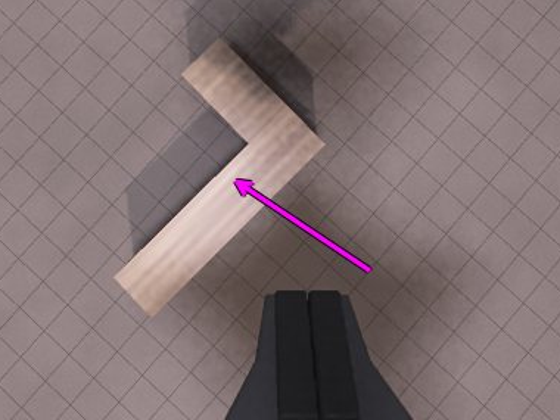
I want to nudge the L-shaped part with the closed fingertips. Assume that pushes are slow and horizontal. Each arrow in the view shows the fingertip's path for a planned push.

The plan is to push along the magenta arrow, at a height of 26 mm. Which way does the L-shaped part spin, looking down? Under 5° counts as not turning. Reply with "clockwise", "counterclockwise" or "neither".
neither
